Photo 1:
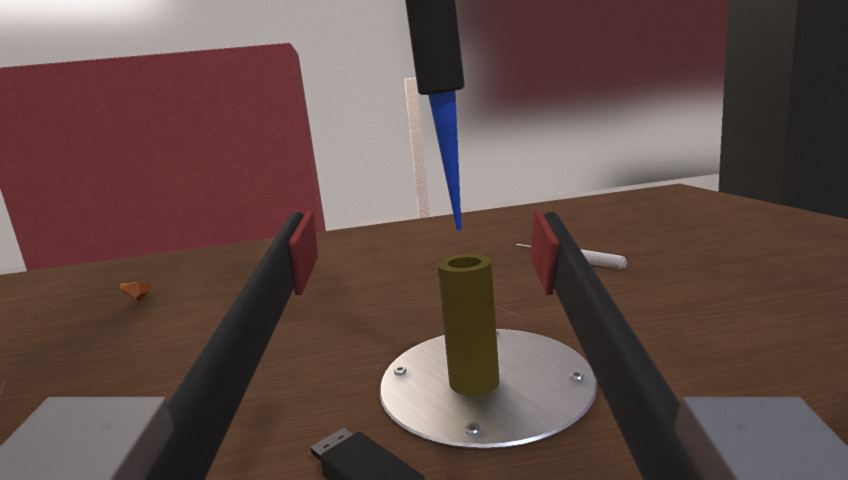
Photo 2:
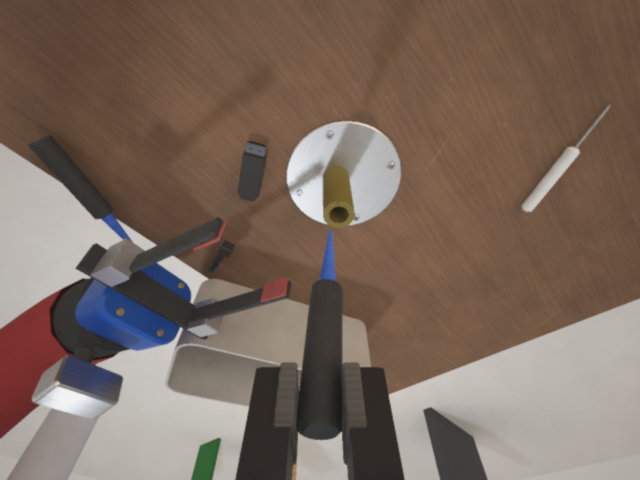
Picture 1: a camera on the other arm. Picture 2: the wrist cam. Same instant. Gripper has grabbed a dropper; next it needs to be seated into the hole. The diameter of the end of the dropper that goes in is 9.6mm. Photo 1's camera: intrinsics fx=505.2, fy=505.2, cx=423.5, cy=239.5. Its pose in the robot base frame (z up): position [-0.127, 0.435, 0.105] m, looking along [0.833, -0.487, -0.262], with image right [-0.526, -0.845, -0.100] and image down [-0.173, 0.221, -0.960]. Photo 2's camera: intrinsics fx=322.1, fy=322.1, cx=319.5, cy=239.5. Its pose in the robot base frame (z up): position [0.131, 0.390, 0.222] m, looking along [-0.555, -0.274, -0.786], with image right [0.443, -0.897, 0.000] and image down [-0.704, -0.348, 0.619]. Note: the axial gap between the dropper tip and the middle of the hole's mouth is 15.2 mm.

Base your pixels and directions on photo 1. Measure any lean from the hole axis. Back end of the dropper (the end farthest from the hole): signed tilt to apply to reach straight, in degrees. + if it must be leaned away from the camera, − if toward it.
3°
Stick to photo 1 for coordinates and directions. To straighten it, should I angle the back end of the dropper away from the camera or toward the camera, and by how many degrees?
Away from the camera, 3 degrees
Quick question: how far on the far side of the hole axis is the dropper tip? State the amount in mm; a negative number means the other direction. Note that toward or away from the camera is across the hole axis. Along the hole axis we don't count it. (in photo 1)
-6.3
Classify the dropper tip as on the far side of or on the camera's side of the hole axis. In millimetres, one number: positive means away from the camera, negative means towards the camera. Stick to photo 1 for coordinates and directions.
-6.3
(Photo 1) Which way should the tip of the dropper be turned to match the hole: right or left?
Left
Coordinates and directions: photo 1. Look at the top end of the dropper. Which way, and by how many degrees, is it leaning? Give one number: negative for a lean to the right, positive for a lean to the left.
+2°
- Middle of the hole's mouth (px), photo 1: (464, 262)
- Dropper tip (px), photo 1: (459, 229)
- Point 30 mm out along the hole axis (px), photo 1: (458, 187)
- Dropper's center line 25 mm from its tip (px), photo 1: (450, 163)
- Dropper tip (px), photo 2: (330, 231)
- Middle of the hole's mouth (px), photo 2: (338, 215)
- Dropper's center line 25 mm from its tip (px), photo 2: (328, 257)
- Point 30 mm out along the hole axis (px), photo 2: (341, 243)
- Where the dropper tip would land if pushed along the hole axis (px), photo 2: (329, 217)
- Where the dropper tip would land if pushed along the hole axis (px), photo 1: (462, 267)
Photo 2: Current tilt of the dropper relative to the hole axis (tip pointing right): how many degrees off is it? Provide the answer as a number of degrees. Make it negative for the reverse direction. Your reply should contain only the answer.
3
